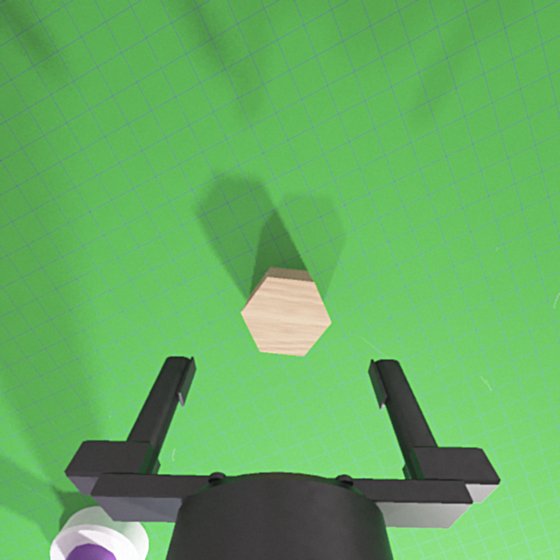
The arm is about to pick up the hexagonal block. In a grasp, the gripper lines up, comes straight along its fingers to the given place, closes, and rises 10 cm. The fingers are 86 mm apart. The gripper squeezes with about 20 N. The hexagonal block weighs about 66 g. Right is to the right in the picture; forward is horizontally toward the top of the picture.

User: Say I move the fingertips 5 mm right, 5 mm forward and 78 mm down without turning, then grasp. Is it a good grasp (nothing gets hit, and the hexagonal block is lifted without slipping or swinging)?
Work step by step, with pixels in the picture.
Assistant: Open fingertips: (233, 305) and (344, 306)
Their height above the table: 19 mm
Way in: clear.
The fingers overlap it by 27 mm from their tips.
Width at the pads: 62 mm
Once gripped, the pads press on it head-on.
Weight: about 66 g
Center of mass: (285, 308)
The pads can hold that.
Answer: Yes
